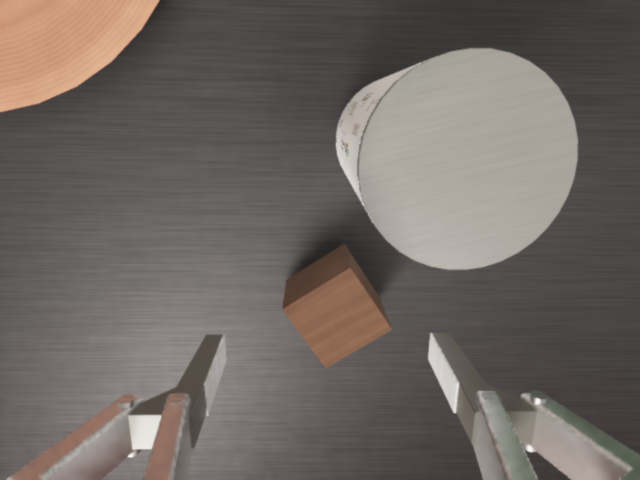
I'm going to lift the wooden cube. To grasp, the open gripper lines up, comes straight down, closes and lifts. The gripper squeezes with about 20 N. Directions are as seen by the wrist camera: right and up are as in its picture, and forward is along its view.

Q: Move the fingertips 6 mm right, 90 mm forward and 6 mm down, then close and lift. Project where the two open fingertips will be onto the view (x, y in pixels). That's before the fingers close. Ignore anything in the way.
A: (268, 321) and (403, 320)

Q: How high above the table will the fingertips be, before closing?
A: 11 mm

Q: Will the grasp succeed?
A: No

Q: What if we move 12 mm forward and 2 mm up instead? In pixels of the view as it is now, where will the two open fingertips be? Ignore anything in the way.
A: (231, 336) and (422, 335)

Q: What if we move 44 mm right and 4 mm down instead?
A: (334, 356) and (536, 354)

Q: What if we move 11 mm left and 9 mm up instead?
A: (197, 326) and (400, 325)

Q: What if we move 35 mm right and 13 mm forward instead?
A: (312, 340) and (501, 338)
